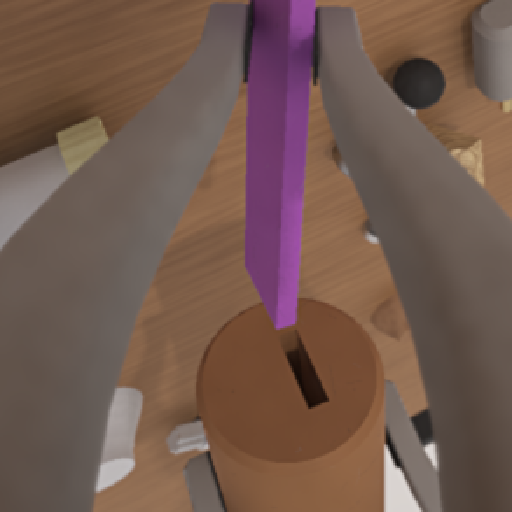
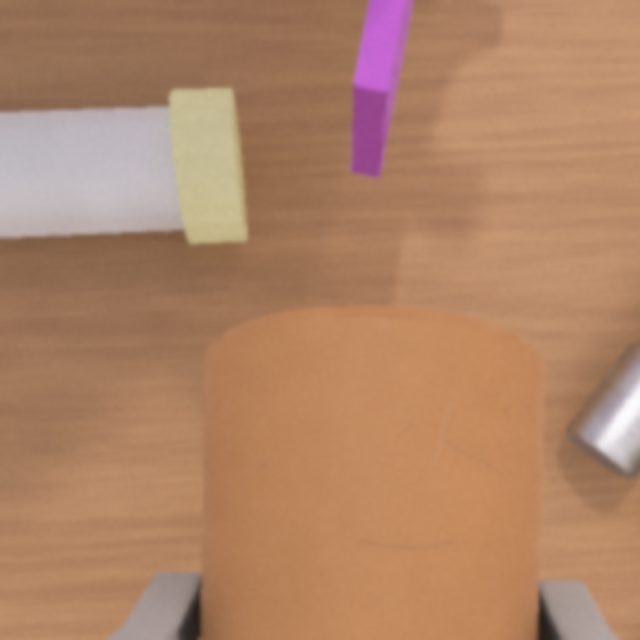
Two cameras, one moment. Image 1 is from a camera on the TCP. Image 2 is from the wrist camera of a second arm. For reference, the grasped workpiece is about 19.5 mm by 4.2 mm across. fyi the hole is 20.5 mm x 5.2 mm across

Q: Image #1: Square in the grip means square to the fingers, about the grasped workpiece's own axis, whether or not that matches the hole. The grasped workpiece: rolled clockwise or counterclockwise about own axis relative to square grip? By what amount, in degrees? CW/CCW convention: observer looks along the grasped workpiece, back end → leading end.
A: 23° counterclockwise
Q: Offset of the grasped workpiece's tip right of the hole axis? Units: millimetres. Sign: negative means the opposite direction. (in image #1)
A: -5.2
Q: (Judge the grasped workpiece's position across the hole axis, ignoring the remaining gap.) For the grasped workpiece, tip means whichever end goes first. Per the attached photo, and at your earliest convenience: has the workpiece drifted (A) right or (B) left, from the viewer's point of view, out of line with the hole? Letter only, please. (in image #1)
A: B
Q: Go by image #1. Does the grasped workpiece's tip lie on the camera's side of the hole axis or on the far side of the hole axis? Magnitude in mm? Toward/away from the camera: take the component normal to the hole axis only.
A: 0.4 mm to the camera's side
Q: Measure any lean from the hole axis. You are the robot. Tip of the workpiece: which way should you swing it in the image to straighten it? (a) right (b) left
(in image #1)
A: a
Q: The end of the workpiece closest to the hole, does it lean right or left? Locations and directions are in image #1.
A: It leans left.
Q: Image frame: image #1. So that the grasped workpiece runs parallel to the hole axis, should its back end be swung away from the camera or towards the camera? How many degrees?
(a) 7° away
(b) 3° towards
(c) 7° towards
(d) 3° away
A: c
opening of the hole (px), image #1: [302, 366]
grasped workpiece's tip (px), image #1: [268, 293]
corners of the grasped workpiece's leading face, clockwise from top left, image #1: [244, 265], [262, 261], [295, 324], [276, 329]
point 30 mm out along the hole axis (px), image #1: [292, 287]
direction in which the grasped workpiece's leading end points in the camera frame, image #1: [-0.03, 0.89, 0.46]
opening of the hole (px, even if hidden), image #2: [401, 356]
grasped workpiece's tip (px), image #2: [367, 136]
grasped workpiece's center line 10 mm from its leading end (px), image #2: [381, 65]
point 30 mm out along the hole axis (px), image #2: [406, 129]
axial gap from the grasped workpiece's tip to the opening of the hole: 29.4 mm
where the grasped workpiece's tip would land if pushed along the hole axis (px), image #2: [363, 357]
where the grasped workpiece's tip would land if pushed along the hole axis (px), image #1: [280, 371]
